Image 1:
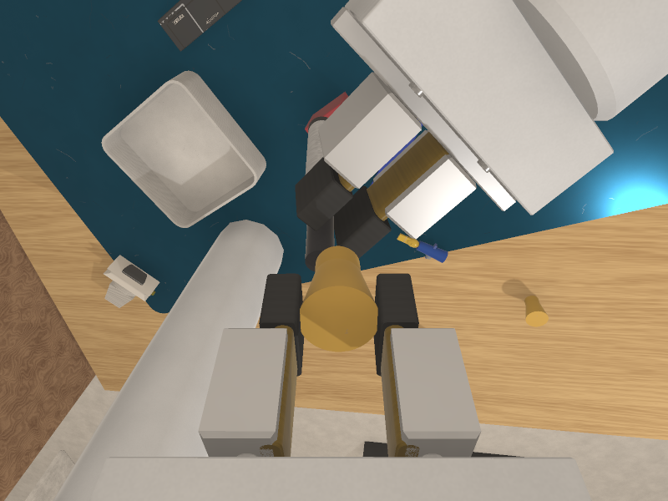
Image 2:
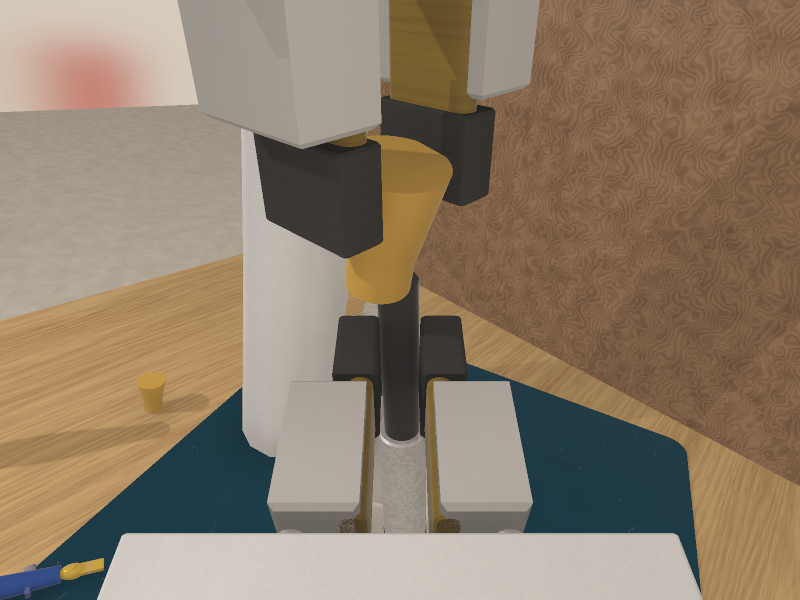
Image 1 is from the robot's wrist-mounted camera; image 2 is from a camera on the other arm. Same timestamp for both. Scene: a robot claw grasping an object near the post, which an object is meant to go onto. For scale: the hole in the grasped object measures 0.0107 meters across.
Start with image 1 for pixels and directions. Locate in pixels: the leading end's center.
[337, 265]

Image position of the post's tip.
[319, 261]

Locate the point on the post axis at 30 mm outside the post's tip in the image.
[318, 332]

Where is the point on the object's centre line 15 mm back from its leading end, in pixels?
[338, 290]

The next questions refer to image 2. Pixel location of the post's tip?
[397, 279]

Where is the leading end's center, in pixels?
[377, 283]

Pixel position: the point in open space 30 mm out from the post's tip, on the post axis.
[393, 151]

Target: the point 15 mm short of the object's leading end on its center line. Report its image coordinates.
[385, 227]

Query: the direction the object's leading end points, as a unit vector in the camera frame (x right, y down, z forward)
[-0.13, 0.74, 0.66]

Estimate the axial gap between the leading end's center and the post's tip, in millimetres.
1.6 mm

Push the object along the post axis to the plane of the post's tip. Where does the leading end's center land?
[378, 289]

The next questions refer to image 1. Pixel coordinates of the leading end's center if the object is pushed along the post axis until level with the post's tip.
[337, 261]

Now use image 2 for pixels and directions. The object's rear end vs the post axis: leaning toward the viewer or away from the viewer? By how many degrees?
toward, 9°

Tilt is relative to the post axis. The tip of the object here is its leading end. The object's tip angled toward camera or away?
away

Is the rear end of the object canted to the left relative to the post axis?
no

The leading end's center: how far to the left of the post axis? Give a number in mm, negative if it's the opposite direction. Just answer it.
4.5

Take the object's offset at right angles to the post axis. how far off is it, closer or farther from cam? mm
closer, 3.9 mm

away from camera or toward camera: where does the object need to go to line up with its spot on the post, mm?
away from camera, 3.9 mm

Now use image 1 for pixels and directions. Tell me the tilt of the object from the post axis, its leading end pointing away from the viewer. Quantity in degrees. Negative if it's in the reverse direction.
12

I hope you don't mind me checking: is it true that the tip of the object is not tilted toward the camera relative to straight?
Yes

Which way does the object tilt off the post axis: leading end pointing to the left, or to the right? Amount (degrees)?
0°

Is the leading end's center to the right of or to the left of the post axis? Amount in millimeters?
right, 5.9 mm

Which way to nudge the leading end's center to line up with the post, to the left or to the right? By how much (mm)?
left, 5.9 mm
